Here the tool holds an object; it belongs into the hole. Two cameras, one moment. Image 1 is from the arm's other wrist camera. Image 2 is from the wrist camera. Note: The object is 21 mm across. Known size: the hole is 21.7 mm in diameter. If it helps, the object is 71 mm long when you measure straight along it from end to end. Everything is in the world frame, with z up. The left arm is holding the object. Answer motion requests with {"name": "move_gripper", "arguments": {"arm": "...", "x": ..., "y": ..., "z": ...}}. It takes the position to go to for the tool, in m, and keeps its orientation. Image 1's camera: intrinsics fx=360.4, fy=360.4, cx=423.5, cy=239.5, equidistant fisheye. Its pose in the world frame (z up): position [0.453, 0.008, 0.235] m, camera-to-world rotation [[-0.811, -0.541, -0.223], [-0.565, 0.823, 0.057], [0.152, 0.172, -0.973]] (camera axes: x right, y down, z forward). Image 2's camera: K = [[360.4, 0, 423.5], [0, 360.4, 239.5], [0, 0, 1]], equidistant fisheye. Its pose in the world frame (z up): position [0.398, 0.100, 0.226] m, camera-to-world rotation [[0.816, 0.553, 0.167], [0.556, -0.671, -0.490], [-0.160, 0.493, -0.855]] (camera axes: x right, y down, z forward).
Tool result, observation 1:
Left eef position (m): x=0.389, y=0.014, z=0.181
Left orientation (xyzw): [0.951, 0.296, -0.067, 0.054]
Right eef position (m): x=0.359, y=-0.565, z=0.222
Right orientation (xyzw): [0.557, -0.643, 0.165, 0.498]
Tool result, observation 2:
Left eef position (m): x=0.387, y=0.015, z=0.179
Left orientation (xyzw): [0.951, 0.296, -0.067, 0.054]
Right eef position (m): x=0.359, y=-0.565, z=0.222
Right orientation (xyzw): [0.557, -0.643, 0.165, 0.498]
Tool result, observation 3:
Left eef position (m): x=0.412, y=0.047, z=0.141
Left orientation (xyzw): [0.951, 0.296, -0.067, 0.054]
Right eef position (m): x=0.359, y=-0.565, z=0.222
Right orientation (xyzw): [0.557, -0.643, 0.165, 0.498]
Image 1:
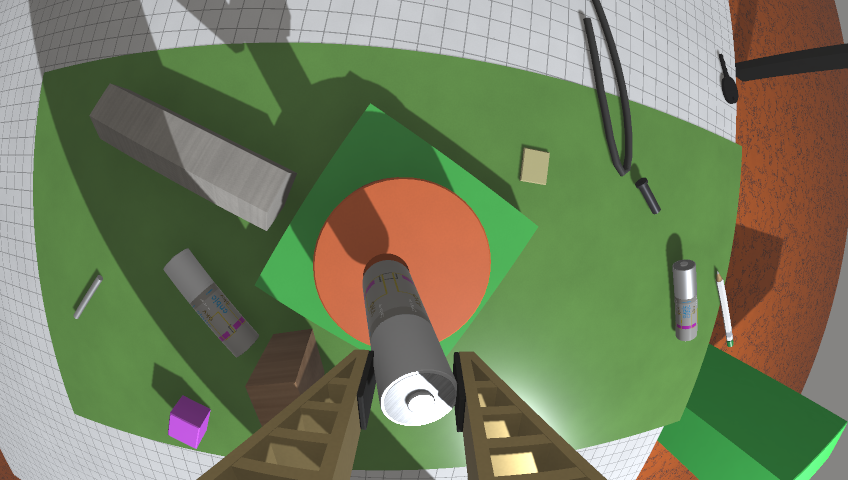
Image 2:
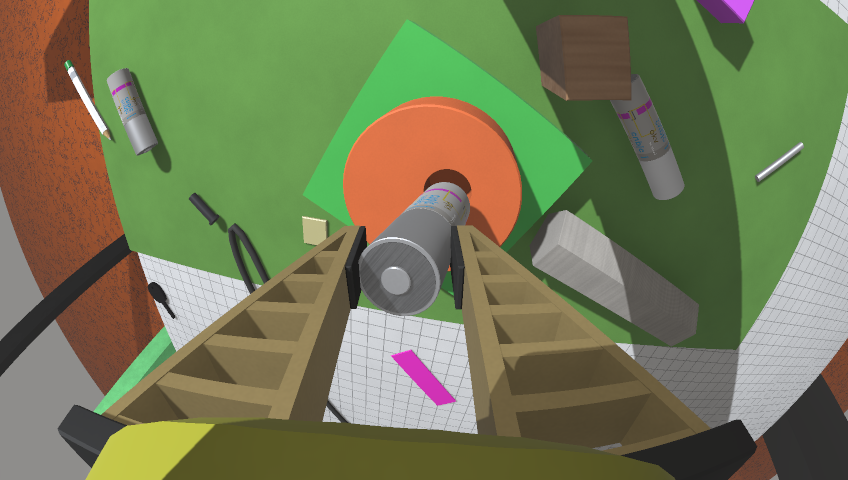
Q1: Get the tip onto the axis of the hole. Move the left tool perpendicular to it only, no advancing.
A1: {"name": "move_gripper", "arguments": {"arm": "left", "x": 0.411, "y": 0.048, "z": 0.141}}

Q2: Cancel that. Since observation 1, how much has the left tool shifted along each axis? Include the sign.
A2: x=0.023, y=0.033, z=-0.040
